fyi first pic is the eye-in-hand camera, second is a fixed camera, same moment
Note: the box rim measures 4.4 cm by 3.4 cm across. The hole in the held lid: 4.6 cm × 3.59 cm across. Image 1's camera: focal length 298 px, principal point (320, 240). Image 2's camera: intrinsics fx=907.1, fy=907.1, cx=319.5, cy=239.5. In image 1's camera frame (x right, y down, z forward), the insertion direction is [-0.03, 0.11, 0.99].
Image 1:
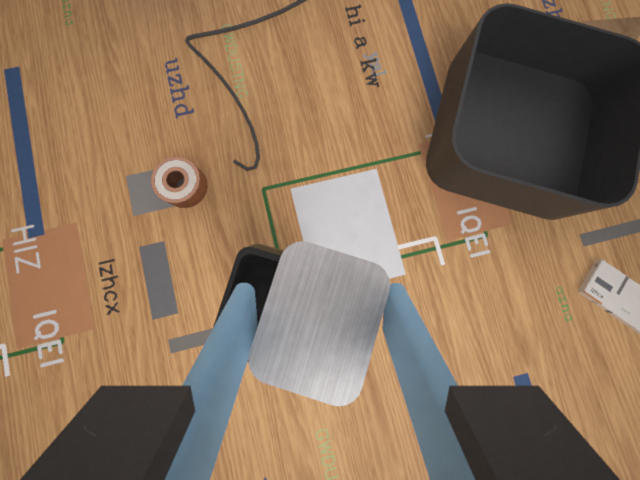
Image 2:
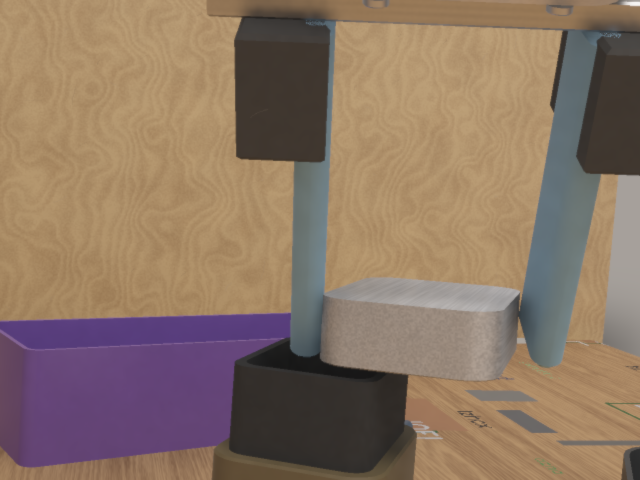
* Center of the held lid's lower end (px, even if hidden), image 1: (319, 315)
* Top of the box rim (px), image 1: (263, 307)
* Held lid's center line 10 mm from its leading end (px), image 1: (320, 319)
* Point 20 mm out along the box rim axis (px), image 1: (254, 313)
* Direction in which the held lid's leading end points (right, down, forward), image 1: [-0.01, 0.11, 0.99]
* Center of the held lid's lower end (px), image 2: (423, 353)
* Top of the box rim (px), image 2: (327, 357)
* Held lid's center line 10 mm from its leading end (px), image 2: (426, 312)
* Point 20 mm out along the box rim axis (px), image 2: (333, 275)
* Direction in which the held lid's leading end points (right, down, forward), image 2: [-0.05, 1.00, 0.07]
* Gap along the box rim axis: 3.0 mm
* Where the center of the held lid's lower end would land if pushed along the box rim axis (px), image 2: (422, 366)
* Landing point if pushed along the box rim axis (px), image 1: (319, 314)
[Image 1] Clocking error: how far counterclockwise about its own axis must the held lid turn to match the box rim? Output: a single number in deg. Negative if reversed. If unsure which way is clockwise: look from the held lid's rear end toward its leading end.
1
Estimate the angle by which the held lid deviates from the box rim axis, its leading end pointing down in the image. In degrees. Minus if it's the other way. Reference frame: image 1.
0
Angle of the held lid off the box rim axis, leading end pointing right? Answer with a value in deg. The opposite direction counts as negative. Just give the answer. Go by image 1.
1
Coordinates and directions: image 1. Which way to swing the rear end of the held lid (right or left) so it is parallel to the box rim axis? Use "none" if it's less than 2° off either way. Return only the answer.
none
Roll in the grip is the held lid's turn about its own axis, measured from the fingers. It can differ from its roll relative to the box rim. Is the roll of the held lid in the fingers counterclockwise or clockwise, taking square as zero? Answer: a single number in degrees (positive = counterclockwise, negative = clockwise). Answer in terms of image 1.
-17
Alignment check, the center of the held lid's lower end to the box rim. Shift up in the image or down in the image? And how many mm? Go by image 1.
Up, 2.9 mm
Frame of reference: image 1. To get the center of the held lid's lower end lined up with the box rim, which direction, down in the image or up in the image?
Up
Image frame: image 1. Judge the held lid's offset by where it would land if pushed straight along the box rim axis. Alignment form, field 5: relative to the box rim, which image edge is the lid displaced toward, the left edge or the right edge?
Right edge
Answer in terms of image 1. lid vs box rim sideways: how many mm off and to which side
22.8 mm, right
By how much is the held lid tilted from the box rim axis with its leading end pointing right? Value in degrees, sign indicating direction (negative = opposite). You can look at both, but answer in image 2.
1
